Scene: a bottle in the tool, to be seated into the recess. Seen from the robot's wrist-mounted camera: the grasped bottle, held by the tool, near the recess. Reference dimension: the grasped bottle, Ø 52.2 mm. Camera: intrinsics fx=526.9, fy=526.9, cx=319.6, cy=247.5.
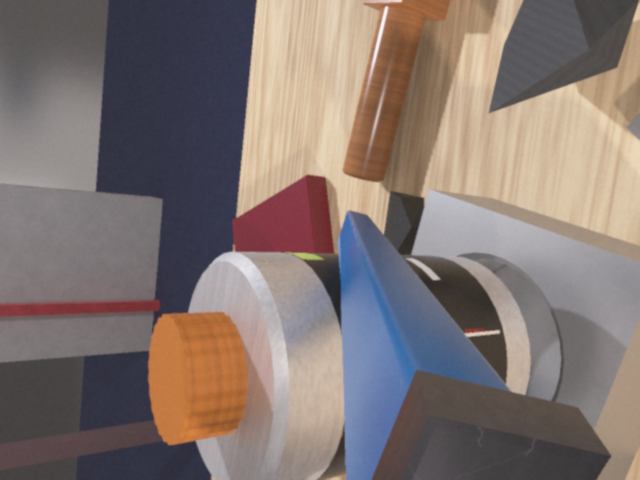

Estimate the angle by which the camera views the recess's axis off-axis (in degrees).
38.9
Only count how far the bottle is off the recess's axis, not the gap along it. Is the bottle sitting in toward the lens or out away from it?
in
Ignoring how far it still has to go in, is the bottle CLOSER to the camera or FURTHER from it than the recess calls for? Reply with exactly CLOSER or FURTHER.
CLOSER
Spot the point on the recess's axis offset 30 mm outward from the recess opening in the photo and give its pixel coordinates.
(407, 353)
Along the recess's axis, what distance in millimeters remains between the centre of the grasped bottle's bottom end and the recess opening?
17.3 mm
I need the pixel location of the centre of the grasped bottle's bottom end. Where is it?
(456, 345)
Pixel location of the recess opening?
(474, 345)
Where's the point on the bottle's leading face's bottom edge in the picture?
(470, 430)
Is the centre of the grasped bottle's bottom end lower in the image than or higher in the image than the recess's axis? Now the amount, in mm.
0.8 mm higher
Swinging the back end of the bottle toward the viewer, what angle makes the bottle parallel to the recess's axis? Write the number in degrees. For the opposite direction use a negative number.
+2.1
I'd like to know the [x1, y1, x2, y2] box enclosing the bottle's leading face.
[400, 263, 528, 430]
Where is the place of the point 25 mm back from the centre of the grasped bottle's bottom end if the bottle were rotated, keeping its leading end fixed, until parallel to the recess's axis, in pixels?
(393, 352)
